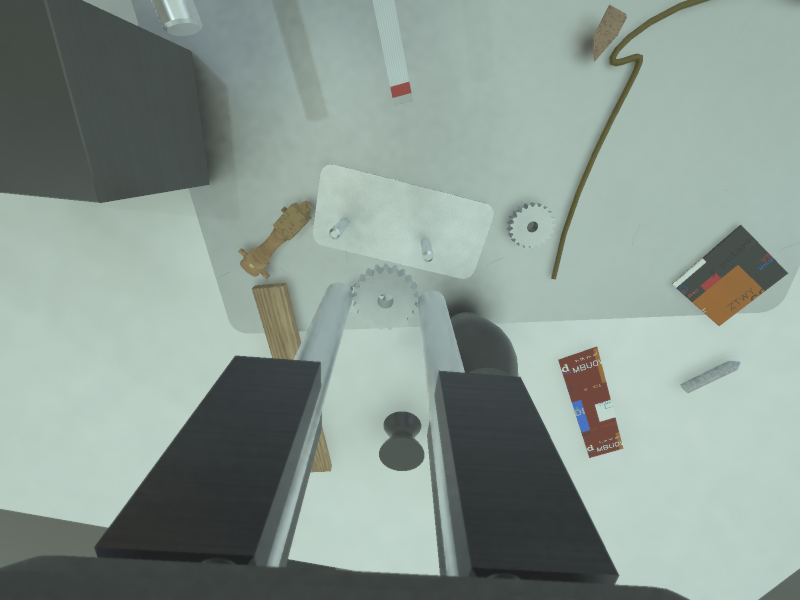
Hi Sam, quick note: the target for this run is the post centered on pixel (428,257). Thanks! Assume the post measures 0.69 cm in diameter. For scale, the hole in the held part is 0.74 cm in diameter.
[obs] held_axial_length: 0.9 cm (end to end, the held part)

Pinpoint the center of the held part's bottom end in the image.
(385, 293)
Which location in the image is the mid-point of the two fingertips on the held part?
(385, 298)
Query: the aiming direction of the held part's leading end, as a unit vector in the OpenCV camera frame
[0.00, -0.44, 0.90]
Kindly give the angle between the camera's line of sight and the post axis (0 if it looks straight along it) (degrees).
17
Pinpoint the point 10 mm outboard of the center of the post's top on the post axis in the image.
(429, 262)
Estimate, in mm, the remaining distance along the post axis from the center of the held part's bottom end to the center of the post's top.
52.3 mm
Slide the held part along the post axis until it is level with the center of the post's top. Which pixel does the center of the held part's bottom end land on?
(390, 261)
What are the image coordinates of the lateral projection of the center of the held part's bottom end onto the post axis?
(434, 288)
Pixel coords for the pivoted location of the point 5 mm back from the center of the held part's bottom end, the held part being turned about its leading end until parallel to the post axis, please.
(385, 297)
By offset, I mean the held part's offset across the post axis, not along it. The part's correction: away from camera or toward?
Toward the camera.
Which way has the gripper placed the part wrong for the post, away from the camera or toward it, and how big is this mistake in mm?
Away from the camera, 2.2 mm.
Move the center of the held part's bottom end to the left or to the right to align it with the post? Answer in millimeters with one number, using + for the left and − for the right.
-23.0
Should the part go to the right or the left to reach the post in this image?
The right
